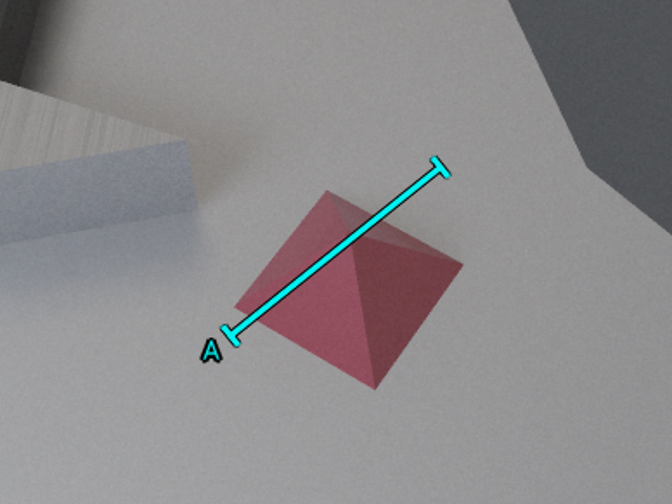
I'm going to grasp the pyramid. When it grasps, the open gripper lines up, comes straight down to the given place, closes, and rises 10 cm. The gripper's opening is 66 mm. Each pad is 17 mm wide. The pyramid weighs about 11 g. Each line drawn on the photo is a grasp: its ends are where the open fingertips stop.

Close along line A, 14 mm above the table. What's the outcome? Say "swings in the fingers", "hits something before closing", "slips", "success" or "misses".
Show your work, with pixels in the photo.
Open fingertips: (230, 335) and (440, 167)
Way in: clear.
The fingers overlap it by 9 mm from their tips.
They meet a corner or a slope.
That's too steep for friction to hold.
Answer: slips
